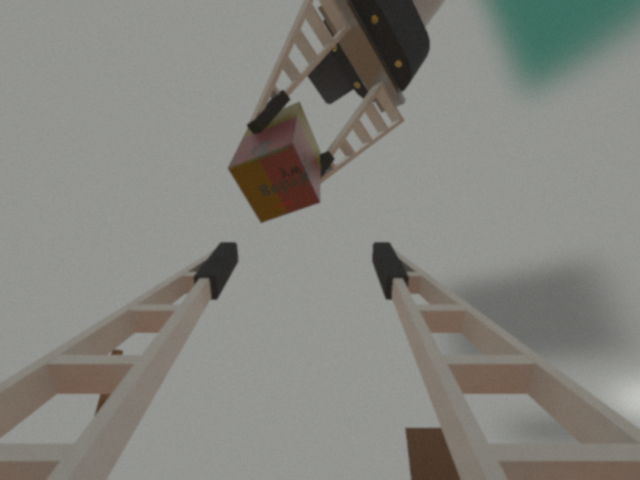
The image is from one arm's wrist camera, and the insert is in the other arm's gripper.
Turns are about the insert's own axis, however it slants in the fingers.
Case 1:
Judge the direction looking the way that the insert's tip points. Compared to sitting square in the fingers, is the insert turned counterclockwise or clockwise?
counterclockwise
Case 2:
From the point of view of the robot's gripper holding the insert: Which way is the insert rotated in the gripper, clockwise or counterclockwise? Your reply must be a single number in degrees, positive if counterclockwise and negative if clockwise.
14
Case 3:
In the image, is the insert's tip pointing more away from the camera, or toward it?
toward
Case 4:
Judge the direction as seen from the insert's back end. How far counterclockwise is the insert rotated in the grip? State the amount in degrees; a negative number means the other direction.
14
